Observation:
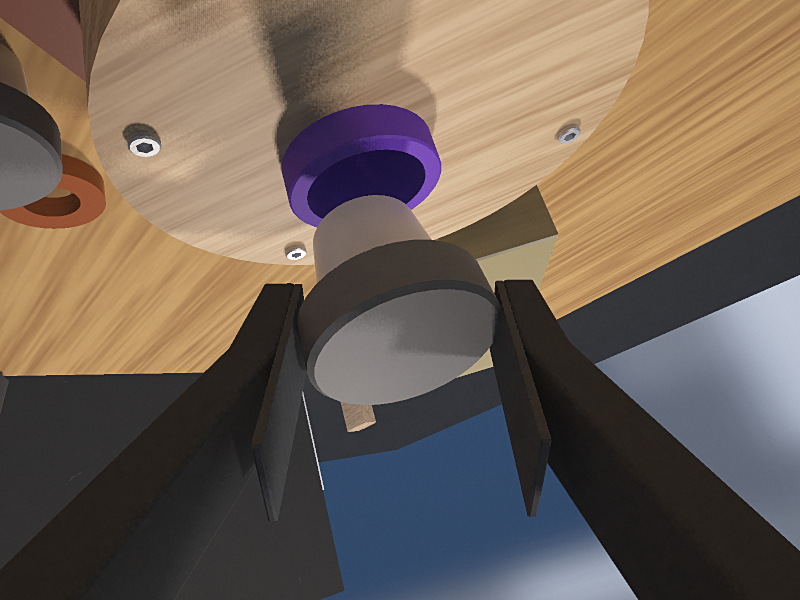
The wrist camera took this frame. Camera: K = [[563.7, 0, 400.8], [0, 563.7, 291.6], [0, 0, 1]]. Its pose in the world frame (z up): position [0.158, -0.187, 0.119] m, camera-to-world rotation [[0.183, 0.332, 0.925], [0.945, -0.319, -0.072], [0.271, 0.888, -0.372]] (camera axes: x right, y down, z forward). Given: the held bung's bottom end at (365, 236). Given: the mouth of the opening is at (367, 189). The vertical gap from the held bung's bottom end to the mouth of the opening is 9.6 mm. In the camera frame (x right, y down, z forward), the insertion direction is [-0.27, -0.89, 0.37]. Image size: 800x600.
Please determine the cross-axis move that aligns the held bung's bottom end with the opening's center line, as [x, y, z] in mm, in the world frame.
[-0.5, 3.1, 0.0]

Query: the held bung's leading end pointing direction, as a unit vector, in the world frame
[0.25, -0.09, -0.97]

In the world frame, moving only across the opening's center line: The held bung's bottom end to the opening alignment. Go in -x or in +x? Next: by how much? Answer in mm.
0 mm

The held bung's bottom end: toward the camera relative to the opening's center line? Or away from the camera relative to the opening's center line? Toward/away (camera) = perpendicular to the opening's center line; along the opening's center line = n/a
away

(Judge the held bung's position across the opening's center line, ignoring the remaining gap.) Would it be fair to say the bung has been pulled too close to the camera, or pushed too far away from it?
pushed

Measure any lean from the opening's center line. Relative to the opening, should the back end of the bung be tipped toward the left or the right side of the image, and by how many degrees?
Toward the left side, 4 degrees

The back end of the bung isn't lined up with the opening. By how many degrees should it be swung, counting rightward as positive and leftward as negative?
-4°

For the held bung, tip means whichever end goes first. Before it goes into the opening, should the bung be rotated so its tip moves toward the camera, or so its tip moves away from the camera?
It should be rotated so its tip moves toward the camera.

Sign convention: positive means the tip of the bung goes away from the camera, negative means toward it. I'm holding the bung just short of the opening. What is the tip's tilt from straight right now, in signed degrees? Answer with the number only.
15

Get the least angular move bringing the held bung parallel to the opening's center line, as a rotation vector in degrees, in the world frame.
[5, 14, 0]
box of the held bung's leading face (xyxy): [313, 195, 415, 272]
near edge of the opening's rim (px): (357, 153)
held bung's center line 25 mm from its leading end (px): (403, 338)
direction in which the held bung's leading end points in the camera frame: [-0.30, -0.75, 0.59]
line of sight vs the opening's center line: 57 degrees
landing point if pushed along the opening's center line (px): (353, 195)
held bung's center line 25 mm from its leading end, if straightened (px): (399, 354)
